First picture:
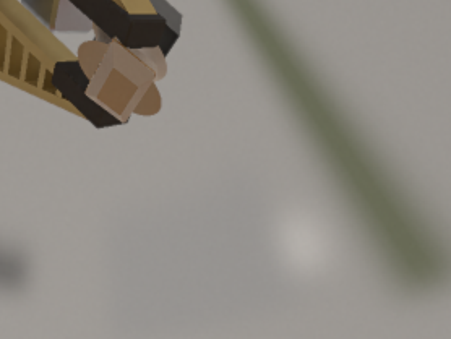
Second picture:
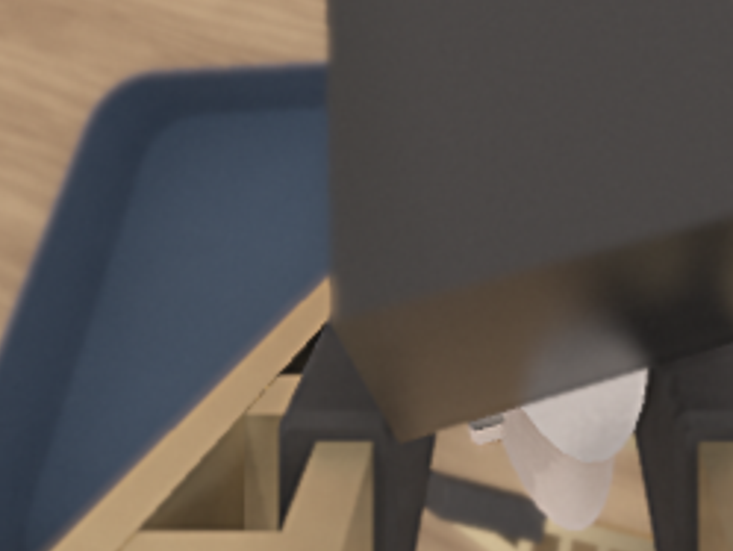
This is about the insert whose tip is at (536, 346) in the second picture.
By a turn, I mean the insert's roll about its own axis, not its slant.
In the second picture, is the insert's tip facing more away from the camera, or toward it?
away
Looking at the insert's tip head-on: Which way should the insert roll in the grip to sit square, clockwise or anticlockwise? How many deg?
14° anticlockwise
